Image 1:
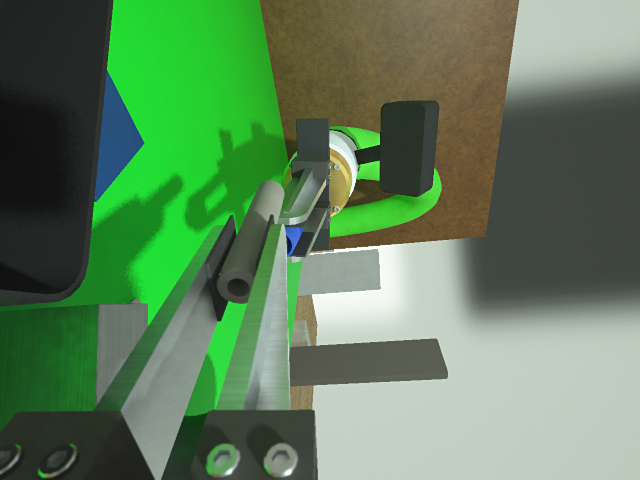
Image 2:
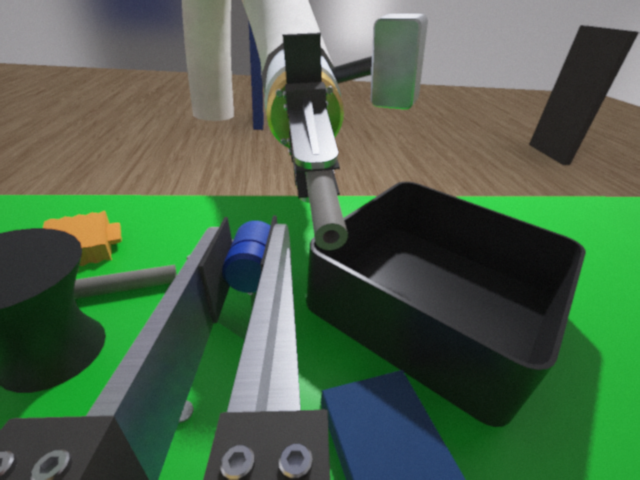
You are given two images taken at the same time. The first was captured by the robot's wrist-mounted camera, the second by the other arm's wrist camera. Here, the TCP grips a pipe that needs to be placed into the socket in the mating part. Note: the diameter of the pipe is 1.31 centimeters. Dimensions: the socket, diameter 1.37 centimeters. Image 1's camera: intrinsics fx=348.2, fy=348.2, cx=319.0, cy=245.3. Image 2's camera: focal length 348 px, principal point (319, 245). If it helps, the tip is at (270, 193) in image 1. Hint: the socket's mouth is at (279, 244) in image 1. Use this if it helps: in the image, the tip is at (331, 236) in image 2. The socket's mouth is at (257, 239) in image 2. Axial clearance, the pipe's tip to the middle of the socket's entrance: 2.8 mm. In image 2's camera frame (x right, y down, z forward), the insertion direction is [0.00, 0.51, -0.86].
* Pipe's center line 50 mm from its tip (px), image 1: (252, 246)
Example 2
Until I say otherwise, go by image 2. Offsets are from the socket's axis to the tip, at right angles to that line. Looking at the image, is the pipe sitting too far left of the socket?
No
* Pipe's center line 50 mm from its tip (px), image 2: (319, 177)
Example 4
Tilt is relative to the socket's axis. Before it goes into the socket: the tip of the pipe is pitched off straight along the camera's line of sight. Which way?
Away from the lens
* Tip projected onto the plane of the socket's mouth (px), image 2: (331, 240)
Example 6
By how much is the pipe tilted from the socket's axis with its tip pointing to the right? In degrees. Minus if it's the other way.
6.2
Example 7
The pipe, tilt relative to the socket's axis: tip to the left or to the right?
Right
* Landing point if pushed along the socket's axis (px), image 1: (272, 191)
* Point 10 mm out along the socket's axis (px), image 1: (273, 253)
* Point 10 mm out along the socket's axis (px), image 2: (260, 227)
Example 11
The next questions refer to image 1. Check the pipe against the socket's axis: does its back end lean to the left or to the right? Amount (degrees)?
Right, 8.0 degrees
